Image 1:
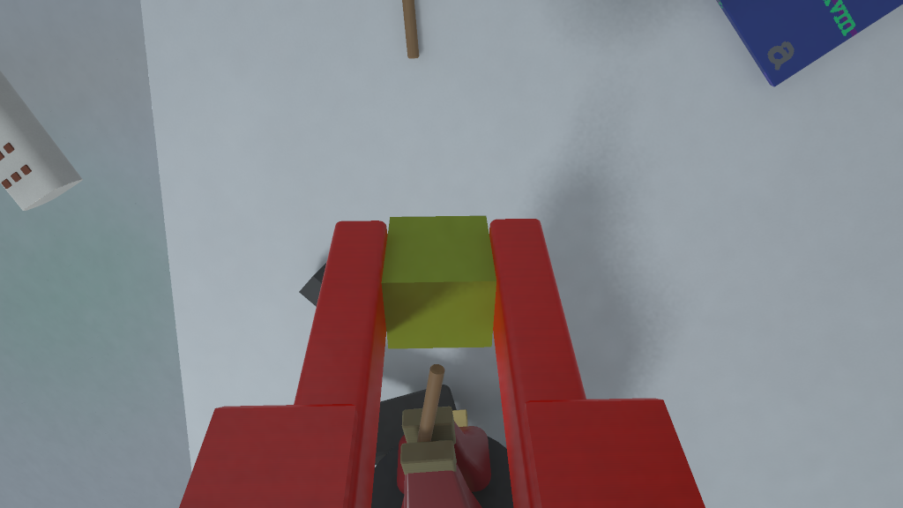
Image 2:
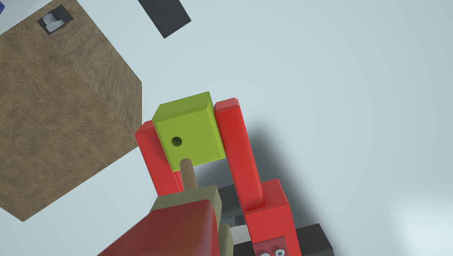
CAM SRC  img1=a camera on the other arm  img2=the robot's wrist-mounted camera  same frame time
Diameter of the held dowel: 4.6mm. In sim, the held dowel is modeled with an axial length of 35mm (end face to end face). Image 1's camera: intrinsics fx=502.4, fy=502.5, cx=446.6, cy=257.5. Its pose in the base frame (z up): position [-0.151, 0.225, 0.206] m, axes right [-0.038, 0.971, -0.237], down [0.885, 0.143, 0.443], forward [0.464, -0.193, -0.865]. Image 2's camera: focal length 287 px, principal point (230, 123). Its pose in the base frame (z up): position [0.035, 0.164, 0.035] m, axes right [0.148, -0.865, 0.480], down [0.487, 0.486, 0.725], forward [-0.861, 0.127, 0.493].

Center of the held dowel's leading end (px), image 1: (437, 368)
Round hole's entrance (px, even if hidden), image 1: (459, 311)
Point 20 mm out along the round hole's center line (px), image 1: (458, 360)
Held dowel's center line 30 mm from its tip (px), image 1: (424, 436)
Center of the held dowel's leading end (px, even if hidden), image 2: (185, 162)
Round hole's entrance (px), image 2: (176, 141)
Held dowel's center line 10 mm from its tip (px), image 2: (189, 179)
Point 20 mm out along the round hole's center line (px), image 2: (170, 163)
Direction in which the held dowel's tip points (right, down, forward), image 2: [-0.25, -0.43, 0.87]
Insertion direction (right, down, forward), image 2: [-0.07, -0.36, 0.93]
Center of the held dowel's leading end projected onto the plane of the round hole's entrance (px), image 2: (190, 136)
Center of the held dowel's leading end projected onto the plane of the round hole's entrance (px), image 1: (436, 309)
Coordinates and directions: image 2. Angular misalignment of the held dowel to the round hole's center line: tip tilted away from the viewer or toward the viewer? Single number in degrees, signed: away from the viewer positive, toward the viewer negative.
-2
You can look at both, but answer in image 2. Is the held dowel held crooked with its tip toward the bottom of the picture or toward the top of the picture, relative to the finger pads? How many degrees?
Up, 12°
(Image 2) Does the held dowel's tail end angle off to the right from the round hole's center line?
Yes
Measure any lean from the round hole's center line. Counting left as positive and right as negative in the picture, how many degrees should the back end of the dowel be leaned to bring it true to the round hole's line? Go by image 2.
11°
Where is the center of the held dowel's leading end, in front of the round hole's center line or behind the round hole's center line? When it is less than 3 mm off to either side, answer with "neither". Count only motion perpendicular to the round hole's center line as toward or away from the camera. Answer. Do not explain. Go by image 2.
In front
